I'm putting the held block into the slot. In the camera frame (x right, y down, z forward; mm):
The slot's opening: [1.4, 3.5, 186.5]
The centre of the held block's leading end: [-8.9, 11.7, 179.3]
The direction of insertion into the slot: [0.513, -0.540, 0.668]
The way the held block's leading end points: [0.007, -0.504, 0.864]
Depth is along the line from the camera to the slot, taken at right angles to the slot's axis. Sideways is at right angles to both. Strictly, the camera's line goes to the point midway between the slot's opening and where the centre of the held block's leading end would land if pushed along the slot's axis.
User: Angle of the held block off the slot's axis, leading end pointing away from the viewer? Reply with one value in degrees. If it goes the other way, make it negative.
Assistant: 25
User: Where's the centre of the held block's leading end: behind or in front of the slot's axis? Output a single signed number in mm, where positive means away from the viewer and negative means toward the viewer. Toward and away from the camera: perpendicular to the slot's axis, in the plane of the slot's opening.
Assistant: 3.3
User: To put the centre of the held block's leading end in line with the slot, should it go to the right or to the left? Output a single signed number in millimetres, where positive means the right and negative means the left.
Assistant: 1.9
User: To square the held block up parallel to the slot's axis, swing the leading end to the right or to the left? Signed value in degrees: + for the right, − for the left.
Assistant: 20
